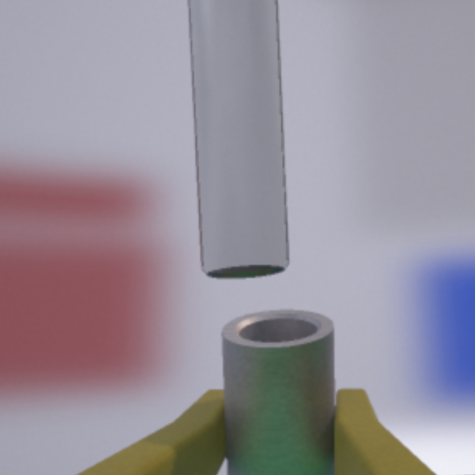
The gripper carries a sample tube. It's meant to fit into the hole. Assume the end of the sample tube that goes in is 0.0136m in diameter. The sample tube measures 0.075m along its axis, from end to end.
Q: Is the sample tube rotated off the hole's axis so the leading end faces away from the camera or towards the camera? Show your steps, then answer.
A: If it were straight, the sample tube would be seen about 76° from end-on
It's seen about 81° from end-on
Its tail end leans 81 - 76 = 5° away from the camera, so its leading end points towards the camera
=> Towards
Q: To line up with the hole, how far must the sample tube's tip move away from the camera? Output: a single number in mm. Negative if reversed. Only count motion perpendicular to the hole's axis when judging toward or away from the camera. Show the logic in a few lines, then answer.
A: Leading end at (246, 271), hole at (278, 326)
Gap along the axis ≈ 15.0 mm
Pushed straight in, it lands at (249, 363)
Its miss has a component of 34.5 px towards the camera
Scale that way ≈ 2.07 px/mm
Offset = 34.5 / 2.07 = 16.7 mm
=> 16.7
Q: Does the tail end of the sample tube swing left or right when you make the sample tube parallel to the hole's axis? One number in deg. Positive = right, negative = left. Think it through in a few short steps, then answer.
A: Leading end at (246, 271)
30 mm back along its center line: (237, 77)
If it were straight, that would be at (239, 75)
The difference has a component of 3.2 px left
At about 6.71 px/mm, that's 3.2 / 6.71 = 0.5 mm
Its tail end leans asin(0.5 / 30) = 1° that way, so its leading end points right
=> 1
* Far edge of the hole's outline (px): (277, 314)
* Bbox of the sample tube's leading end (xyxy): [206, 265, 285, 278]
